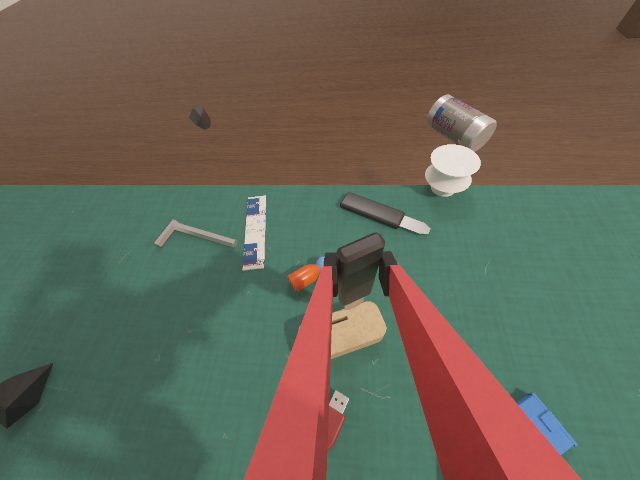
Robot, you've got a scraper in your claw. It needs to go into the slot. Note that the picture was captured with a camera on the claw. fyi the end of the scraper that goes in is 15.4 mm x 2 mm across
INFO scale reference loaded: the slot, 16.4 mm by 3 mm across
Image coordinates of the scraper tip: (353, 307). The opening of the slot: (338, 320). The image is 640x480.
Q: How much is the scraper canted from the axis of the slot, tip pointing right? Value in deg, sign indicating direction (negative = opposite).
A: 0
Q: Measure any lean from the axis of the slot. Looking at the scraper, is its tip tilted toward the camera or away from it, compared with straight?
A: away
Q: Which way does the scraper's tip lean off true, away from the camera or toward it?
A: Away
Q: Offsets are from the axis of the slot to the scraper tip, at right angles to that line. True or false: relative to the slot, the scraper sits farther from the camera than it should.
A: True
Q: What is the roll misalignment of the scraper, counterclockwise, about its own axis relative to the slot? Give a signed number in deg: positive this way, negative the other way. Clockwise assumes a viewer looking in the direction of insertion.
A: 6
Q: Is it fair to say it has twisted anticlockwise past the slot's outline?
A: Yes
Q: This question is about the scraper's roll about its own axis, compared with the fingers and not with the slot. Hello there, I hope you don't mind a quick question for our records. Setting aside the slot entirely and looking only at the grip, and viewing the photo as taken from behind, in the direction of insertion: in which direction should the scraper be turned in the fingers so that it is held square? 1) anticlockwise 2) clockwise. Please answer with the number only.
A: 2
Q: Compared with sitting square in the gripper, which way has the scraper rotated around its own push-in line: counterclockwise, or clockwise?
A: It has rotated counterclockwise, by 25 degrees.
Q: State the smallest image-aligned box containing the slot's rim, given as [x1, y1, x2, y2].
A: [328, 315, 348, 325]
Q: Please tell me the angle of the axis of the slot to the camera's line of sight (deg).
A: 16 deg
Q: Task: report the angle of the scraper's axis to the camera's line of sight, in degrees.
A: 16 deg
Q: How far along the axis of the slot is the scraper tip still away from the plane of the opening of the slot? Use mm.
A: Can't tell exactly at this size: about 14 to 38 mm. A closer look would settle it.
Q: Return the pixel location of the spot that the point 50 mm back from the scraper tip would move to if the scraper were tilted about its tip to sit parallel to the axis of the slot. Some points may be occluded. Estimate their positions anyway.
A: (355, 281)
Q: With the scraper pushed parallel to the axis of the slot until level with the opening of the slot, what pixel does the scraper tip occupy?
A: (352, 316)
